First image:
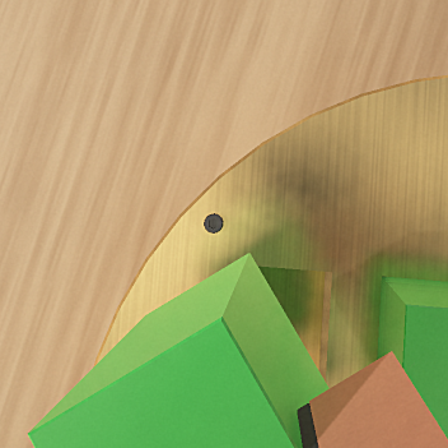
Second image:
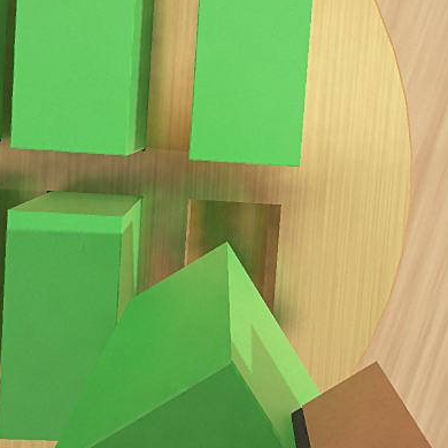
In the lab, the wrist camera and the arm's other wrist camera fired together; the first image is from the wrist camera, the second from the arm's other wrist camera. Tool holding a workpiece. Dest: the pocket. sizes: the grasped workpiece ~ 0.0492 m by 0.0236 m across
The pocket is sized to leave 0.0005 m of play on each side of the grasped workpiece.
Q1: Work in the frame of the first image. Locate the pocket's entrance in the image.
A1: (274, 373)

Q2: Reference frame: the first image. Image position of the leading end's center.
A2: (262, 397)

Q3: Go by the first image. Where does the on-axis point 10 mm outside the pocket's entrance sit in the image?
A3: (273, 387)

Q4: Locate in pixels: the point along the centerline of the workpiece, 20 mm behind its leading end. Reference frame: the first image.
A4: (258, 442)

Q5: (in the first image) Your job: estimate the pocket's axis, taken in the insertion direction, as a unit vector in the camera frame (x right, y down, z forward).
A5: [0.07, 0.07, 1.00]

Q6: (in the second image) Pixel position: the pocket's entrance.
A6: (228, 294)

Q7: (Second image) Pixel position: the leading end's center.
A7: (239, 368)

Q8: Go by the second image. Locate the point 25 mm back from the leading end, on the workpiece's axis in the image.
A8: (243, 435)

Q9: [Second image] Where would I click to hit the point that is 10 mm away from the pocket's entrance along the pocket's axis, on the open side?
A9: (229, 307)

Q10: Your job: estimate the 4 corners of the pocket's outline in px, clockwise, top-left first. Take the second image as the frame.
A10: (188, 199), (281, 204), (267, 387), (176, 384)

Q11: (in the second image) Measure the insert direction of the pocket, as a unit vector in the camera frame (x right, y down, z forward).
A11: [-0.07, -0.07, 1.00]

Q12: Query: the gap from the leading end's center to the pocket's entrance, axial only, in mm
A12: 32.1 mm

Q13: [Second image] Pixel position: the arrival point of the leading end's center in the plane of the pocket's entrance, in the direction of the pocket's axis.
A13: (233, 315)

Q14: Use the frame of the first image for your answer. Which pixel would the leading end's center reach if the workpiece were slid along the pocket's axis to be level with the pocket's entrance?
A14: (269, 349)

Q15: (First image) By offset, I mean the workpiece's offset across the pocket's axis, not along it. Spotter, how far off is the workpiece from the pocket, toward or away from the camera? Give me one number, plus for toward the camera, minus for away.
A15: +5.5 mm

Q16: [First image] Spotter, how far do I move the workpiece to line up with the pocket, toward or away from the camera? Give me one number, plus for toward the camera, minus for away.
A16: -5.5 mm

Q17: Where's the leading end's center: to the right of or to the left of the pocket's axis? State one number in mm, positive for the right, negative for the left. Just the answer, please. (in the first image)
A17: -1.9

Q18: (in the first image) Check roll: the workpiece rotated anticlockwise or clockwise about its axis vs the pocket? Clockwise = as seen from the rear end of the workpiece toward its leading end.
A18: Anticlockwise

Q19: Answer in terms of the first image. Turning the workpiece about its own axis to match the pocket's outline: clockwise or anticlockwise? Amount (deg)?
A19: Clockwise, 35 degrees

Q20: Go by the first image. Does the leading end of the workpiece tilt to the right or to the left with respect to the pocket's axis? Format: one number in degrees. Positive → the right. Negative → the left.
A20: -1

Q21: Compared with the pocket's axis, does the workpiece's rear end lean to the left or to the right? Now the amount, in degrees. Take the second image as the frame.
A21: Left, 1 degree

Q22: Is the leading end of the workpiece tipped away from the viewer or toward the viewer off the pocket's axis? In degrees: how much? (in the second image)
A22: Toward, 1 degree
